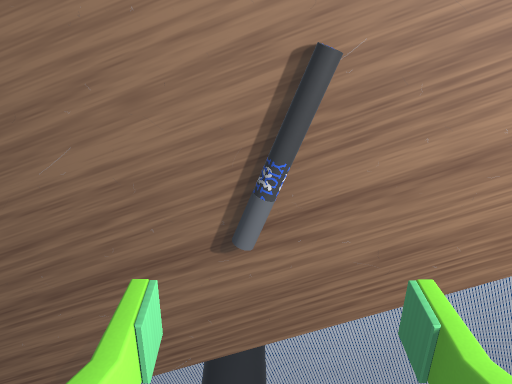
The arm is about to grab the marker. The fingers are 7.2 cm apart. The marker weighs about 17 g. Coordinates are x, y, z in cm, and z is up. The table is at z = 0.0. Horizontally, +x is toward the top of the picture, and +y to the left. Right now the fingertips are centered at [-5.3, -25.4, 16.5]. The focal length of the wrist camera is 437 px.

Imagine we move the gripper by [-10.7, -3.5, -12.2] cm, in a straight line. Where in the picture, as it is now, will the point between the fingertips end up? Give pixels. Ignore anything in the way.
[319, 312]

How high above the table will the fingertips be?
4.3 cm

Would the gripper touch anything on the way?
No.

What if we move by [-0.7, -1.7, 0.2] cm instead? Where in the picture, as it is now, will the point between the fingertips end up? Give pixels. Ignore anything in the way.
[337, 329]

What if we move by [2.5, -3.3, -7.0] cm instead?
[351, 147]
